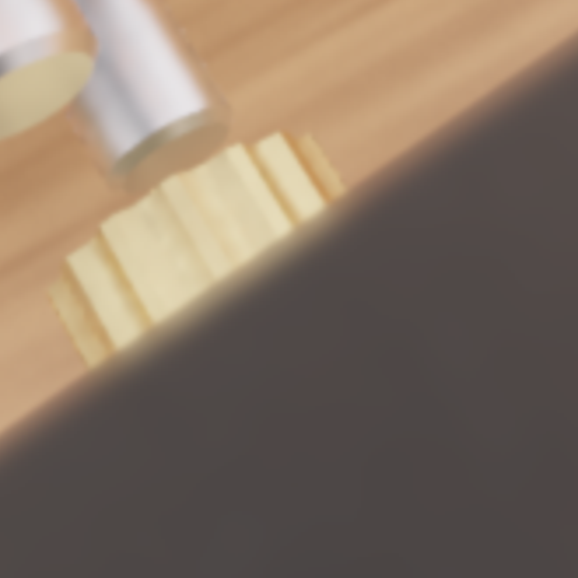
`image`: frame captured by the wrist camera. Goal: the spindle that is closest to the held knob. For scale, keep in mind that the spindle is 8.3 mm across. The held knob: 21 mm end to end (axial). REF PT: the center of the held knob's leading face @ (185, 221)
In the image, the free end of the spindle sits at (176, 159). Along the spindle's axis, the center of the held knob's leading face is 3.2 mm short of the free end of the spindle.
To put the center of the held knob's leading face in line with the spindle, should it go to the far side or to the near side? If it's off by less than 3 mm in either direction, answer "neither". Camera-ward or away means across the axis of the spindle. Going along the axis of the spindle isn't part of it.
neither

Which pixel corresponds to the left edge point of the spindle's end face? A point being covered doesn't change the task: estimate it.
(124, 190)

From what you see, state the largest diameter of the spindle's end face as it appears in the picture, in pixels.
122 px

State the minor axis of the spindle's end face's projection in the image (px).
36 px

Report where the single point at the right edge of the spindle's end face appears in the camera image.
(228, 127)

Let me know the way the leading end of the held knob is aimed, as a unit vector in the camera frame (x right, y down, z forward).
[-0.52, -0.78, 0.35]

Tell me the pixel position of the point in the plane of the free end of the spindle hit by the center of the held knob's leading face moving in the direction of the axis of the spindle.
(156, 173)

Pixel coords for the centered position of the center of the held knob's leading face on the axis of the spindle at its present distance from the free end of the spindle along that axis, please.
(205, 206)
